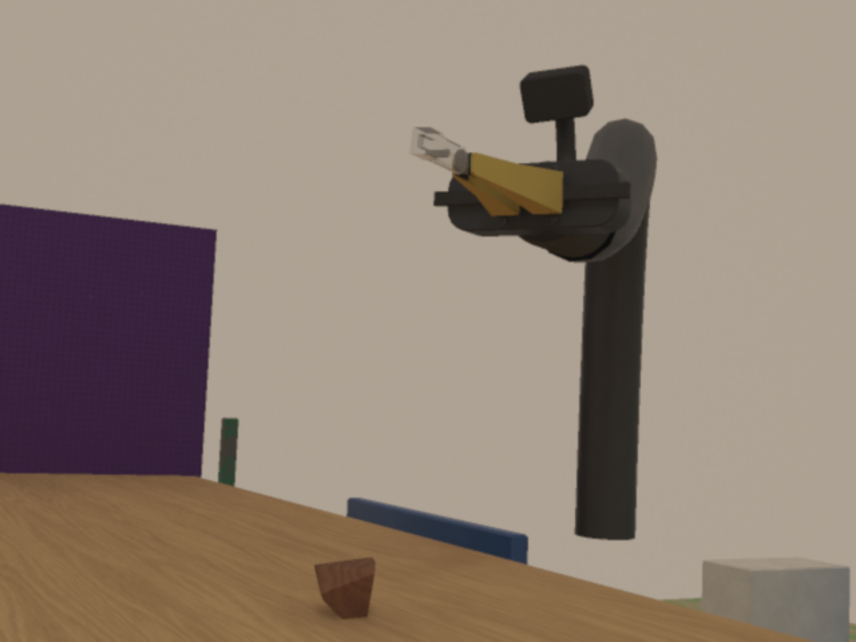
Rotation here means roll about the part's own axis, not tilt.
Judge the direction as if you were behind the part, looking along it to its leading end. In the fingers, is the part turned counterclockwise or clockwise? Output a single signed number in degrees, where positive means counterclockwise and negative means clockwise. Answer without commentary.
5
